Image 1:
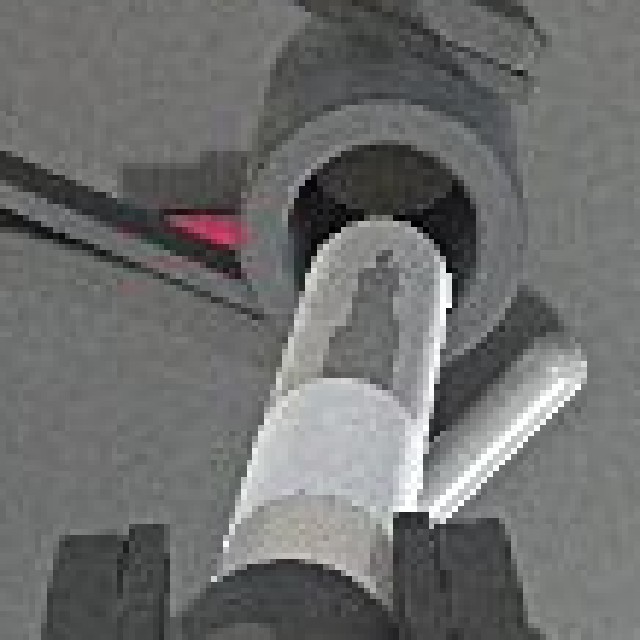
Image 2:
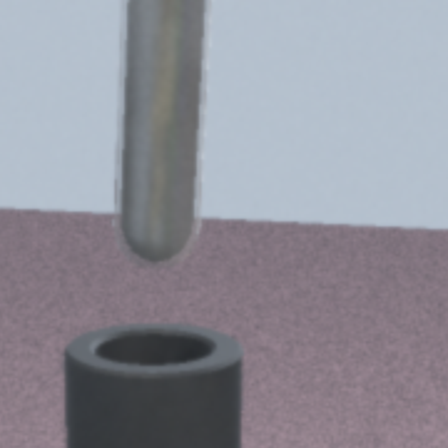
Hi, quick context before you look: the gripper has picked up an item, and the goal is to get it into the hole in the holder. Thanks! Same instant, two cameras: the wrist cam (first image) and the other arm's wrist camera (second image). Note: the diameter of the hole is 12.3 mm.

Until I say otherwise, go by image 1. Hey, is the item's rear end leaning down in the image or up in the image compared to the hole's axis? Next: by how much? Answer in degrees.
1° down

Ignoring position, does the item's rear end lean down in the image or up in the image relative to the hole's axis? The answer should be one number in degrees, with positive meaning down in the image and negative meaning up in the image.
+1

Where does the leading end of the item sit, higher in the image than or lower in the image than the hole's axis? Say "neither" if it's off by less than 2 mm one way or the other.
neither

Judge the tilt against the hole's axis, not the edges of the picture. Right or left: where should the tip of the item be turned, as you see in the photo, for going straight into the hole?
left
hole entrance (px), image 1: [381, 239]
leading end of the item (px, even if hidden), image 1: [382, 272]
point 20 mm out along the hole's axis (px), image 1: [378, 312]
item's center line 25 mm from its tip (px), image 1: [356, 383]
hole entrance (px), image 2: [153, 346]
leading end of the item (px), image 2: [154, 267]
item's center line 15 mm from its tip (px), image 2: [161, 118]
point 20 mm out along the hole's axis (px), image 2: [153, 151]
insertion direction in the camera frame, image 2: [0.01, 0.92, 0.39]
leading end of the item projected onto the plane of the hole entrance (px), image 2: [154, 345]
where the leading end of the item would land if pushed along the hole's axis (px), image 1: [384, 242]
